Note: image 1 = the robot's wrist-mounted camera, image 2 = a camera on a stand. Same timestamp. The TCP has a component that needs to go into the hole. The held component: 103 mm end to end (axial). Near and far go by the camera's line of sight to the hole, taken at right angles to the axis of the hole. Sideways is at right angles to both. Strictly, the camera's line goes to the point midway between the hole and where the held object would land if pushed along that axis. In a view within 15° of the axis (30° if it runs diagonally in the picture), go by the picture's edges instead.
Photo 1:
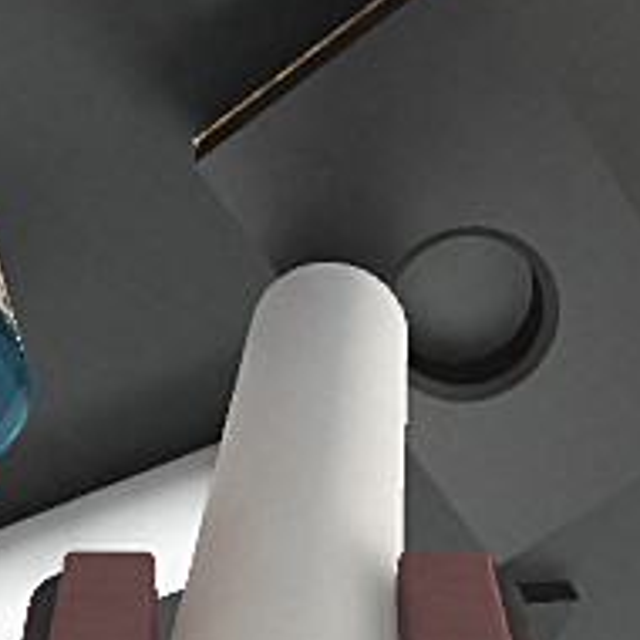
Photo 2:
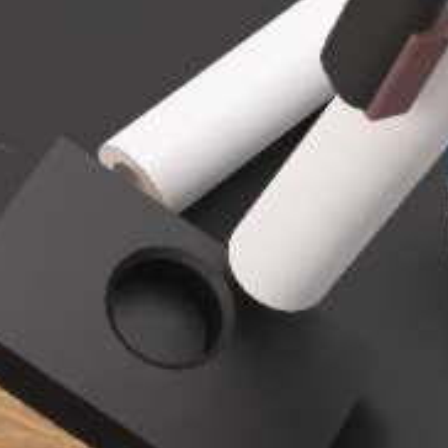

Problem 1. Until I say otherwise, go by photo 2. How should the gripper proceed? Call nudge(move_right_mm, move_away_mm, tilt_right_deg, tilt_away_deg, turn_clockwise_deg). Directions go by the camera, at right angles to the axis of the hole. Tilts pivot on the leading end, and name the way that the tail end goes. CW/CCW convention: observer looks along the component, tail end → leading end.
nudge(-11.6, -18.1, 1, -7, 0)
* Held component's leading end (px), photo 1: (328, 337)
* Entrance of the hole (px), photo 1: (467, 316)
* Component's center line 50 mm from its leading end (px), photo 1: (304, 508)
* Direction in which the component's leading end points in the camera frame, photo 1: [0.10, -0.51, 0.85]
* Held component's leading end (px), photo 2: (279, 262)
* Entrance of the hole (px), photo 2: (170, 307)
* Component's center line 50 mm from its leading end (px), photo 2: (383, 131)
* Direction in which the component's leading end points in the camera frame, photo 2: [-0.47, 0.54, 0.70]
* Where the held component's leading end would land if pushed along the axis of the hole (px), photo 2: (262, 283)
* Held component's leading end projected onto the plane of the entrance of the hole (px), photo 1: (325, 314)
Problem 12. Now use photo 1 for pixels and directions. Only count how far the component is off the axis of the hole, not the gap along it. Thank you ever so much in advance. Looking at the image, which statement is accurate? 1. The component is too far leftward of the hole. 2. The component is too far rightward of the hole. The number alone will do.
1
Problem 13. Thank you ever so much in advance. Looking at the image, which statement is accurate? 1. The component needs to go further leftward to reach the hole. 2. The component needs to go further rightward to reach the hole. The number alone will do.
2
